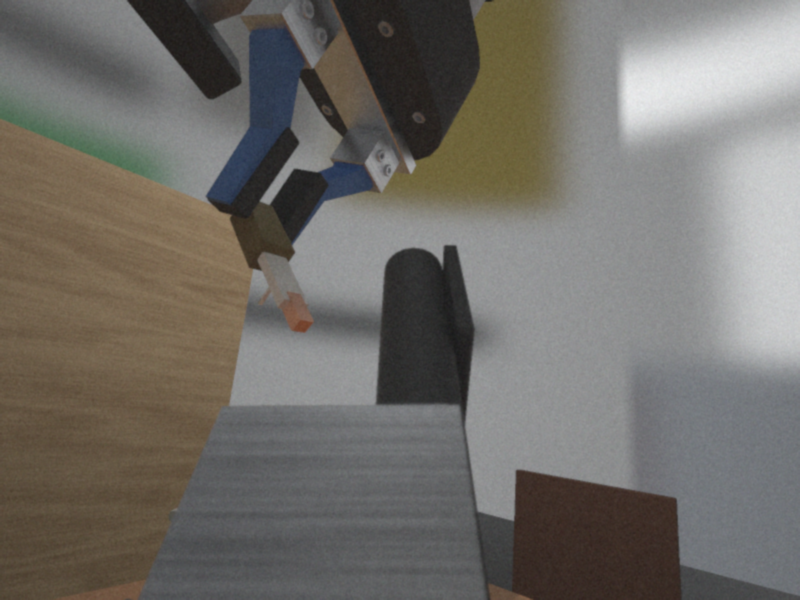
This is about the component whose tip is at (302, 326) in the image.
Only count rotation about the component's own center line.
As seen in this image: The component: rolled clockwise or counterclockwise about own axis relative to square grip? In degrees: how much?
25 degrees counterclockwise
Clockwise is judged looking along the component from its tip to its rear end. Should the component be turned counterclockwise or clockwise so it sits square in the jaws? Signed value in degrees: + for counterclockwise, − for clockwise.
-25
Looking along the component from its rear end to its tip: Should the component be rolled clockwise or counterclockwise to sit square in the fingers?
counterclockwise
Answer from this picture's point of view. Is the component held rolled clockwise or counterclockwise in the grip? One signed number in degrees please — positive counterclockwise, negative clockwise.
25
